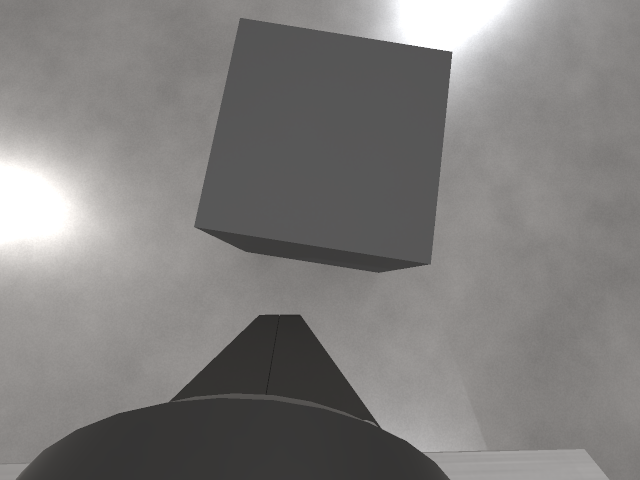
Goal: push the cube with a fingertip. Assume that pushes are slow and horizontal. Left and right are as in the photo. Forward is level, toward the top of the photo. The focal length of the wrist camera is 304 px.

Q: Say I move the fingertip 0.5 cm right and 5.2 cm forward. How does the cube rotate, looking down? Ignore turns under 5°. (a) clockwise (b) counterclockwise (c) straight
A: a
